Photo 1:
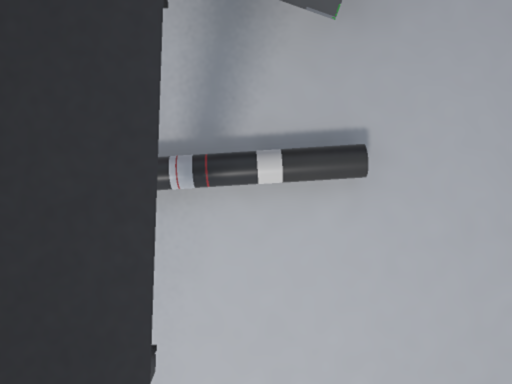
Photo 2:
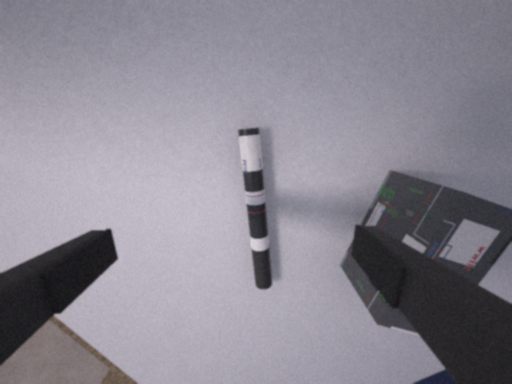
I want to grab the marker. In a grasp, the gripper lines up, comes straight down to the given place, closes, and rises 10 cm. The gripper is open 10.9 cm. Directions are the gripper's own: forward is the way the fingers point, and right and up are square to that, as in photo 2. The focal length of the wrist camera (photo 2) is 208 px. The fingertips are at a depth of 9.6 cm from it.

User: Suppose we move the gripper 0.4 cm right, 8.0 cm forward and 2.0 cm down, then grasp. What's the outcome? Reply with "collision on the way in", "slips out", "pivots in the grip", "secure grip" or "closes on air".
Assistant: secure grip

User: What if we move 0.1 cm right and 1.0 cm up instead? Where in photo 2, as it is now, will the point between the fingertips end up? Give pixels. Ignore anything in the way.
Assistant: (236, 222)
